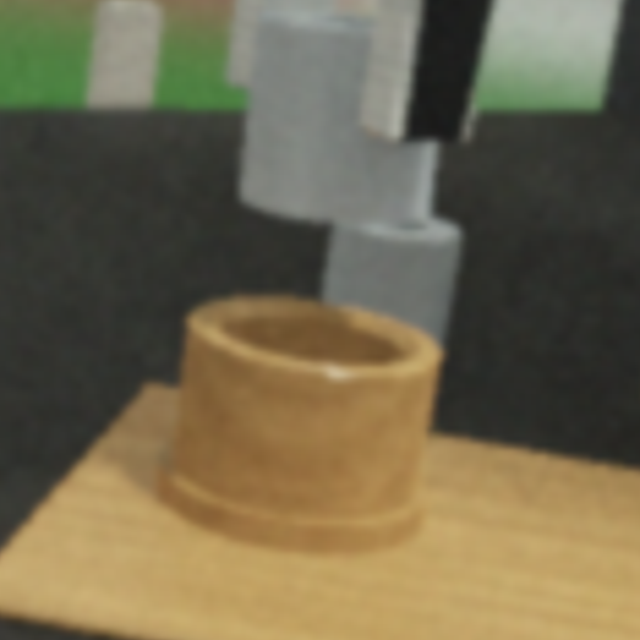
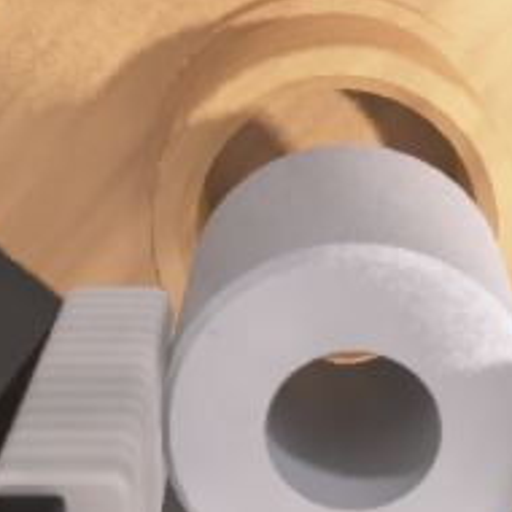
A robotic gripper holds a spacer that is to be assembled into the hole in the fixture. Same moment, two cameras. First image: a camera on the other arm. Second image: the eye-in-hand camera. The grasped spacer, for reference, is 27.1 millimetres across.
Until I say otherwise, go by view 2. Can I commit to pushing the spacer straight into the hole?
Yes. It's lined up and straight, so guide it straight in.
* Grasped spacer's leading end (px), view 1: (334, 204)
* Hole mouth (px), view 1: (315, 332)
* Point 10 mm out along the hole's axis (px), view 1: (325, 266)
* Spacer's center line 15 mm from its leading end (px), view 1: (345, 100)
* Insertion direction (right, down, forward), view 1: [-0.15, 0.96, 0.24]
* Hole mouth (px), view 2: (337, 233)
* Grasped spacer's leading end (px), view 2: (346, 297)
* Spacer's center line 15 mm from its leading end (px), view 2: (349, 367)
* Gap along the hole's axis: 19.2 mm
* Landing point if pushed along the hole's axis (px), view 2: (337, 233)
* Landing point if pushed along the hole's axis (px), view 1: (315, 332)
